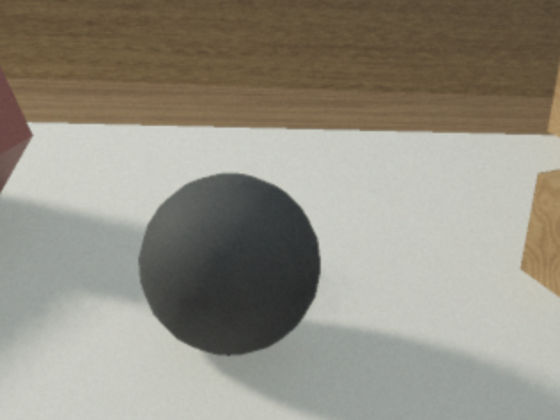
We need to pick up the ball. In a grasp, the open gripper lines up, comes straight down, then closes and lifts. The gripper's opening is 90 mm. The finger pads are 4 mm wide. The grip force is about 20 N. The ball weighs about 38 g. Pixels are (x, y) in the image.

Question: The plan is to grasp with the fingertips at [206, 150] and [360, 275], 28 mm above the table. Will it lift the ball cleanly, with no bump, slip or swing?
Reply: No.
